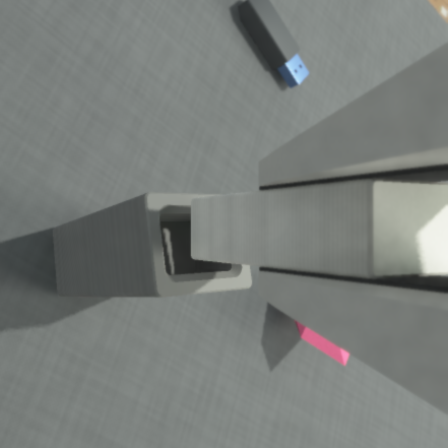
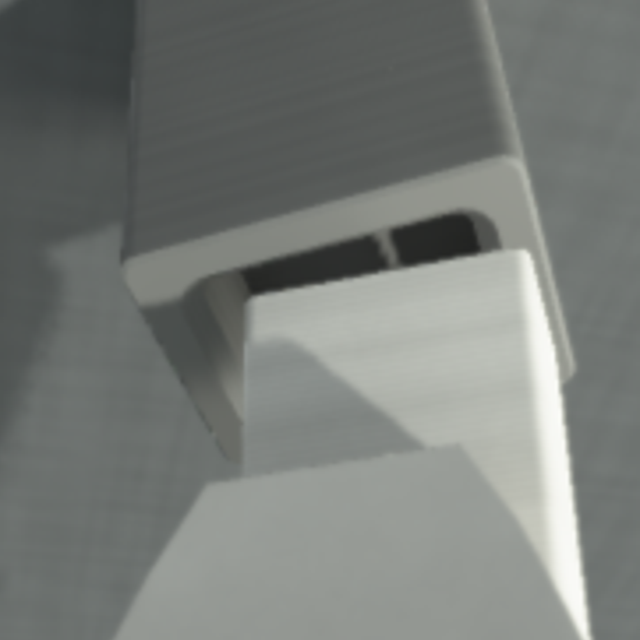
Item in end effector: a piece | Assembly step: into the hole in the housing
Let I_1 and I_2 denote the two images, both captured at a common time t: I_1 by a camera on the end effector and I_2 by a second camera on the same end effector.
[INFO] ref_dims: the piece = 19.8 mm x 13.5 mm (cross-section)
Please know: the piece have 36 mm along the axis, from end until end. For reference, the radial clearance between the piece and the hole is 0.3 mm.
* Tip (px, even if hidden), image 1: [225, 228]
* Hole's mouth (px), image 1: [202, 242]
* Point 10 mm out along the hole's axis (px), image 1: [238, 236]
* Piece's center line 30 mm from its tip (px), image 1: [372, 228]
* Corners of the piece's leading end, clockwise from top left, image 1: [191, 199], [258, 201], [258, 255], [191, 257]
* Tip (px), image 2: [405, 327]
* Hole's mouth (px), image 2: [360, 329]
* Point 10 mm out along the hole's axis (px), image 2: [370, 425]
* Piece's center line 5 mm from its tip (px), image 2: [408, 384]
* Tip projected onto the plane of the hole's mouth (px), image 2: [400, 292]
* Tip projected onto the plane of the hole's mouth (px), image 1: [212, 231]

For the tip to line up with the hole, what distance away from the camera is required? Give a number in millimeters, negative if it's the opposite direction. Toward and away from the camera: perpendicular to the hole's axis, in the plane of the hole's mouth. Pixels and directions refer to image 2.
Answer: 3.2

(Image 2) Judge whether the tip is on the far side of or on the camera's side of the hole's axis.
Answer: Camera's side

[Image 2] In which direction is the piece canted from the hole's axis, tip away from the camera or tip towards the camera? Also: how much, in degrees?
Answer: Towards, 10°

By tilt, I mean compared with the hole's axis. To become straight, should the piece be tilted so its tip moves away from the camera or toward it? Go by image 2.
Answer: It should be tilted so its tip moves away from the camera.

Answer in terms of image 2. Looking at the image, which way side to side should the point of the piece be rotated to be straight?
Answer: Left

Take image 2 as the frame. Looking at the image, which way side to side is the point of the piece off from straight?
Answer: Right

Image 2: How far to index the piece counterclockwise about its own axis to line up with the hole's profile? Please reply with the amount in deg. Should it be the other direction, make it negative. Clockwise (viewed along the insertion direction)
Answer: 1
